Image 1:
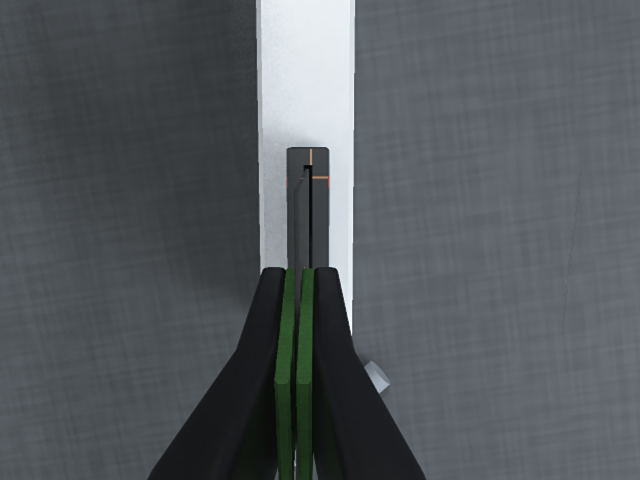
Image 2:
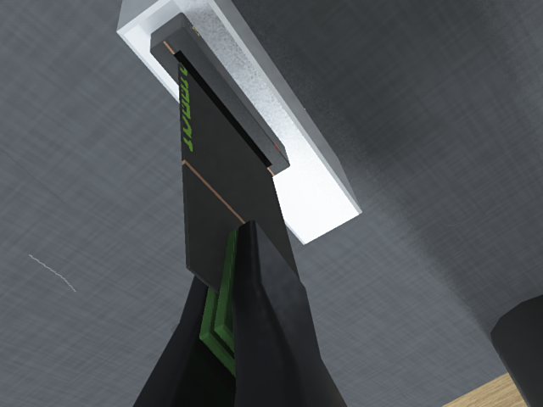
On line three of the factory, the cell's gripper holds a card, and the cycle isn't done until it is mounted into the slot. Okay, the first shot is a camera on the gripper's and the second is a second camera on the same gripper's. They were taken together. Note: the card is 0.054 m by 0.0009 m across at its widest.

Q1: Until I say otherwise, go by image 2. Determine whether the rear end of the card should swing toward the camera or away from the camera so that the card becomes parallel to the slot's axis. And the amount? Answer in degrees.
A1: 0°

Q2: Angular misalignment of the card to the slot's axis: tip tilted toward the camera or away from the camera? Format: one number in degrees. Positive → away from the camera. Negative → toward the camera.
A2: 0
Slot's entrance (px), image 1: (308, 251)
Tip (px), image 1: (307, 255)
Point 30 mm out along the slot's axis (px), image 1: (305, 271)
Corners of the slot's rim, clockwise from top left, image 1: (303, 164), (312, 164), (312, 335), (304, 335)
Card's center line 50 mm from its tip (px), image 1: (303, 295)
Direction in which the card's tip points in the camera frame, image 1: [0.00, -0.16, 0.99]
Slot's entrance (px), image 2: (227, 114)
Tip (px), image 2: (229, 123)
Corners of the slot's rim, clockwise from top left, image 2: (173, 54), (180, 49), (272, 164), (266, 168)
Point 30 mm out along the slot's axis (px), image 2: (236, 164)
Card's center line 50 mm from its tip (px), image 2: (246, 221)
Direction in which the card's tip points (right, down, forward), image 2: [-0.16, -0.64, 0.76]
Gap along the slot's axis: 6 mm
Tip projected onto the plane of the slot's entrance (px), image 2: (227, 114)
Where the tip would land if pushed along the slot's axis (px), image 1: (308, 252)
